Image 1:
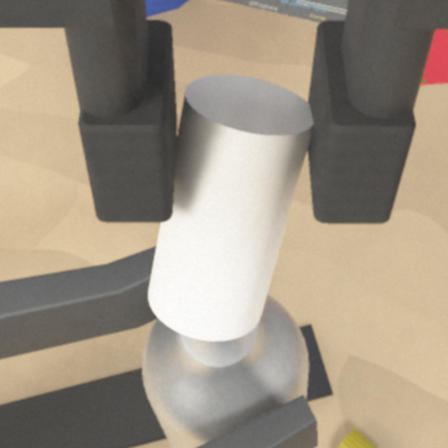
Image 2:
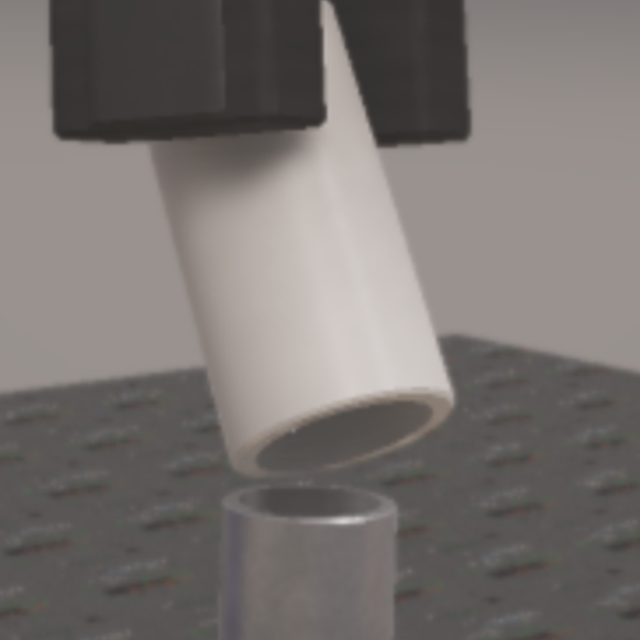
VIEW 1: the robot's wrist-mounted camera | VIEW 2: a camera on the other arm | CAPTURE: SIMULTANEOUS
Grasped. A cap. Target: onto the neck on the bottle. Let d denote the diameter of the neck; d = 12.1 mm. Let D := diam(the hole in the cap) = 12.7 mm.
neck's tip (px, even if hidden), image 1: (213, 297)
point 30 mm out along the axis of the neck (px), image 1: (193, 190)
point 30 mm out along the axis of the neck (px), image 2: (325, 65)
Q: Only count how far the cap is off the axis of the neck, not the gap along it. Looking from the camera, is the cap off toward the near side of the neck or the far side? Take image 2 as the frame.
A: Near side
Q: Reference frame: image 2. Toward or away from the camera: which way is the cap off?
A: Toward the camera
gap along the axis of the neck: 4.8 mm
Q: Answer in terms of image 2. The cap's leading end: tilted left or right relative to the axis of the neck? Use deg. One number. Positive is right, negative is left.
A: 17.5
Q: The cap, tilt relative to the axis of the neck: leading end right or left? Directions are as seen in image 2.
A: right
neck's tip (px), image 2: (309, 501)
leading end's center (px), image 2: (344, 437)
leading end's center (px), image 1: (204, 302)
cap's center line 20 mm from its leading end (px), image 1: (233, 180)
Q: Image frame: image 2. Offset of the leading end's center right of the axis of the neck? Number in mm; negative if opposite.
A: 2.2
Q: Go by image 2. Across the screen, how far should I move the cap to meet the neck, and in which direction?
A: 2.2 mm to the left
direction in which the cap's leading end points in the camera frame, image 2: [0.27, 0.86, -0.44]
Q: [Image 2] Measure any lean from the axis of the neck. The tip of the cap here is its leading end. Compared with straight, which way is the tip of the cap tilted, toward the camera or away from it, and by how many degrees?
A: Toward the camera, 25.9°
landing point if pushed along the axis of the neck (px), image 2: (342, 508)
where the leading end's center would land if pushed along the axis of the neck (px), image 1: (207, 316)
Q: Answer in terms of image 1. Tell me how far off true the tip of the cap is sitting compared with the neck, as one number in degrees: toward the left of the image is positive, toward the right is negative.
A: 18.9°
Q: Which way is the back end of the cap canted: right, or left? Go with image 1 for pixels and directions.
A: It's canted right.
